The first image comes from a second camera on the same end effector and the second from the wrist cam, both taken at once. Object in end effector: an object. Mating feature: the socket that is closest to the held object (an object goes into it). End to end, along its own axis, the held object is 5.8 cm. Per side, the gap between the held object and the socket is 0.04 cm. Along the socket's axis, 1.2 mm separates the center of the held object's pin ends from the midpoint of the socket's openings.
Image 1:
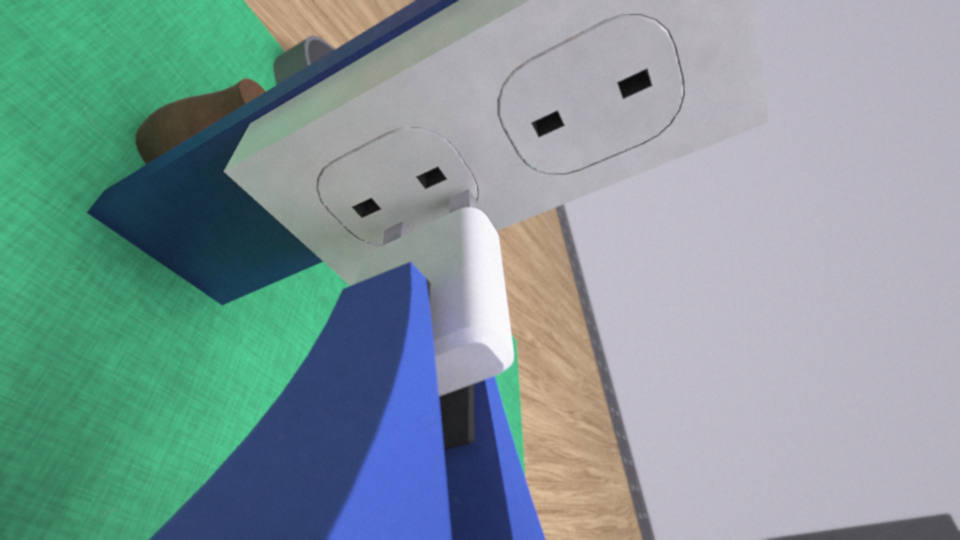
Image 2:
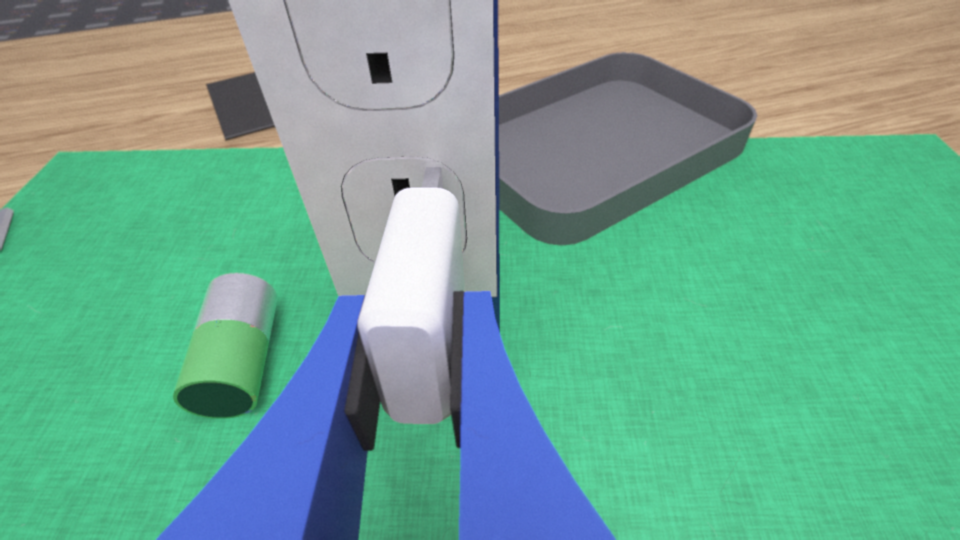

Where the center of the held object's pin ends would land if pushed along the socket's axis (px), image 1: (429, 211)
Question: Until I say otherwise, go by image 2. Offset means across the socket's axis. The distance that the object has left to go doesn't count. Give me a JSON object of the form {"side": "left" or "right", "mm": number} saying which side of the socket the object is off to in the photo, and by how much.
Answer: {"side": "right", "mm": 8.7}
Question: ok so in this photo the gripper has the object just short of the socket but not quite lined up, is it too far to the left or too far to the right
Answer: too far to the right
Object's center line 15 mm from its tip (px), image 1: (428, 246)
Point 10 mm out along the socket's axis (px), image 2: (404, 242)
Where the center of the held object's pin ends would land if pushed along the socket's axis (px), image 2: (438, 206)
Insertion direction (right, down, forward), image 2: [-0.02, -0.74, 0.68]
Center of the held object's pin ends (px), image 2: (438, 209)
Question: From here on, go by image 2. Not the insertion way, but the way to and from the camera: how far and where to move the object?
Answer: 6.0 mm farther from the camera
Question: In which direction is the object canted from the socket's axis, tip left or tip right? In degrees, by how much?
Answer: 4 degrees right
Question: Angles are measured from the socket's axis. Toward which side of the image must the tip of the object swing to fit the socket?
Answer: Left
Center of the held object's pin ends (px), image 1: (429, 213)
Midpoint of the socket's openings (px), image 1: (398, 193)
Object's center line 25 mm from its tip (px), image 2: (428, 268)
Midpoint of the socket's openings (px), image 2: (407, 219)
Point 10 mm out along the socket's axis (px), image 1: (394, 216)
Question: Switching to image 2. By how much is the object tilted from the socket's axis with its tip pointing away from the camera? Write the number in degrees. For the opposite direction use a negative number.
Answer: 4
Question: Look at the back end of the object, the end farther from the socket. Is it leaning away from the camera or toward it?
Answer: Toward it
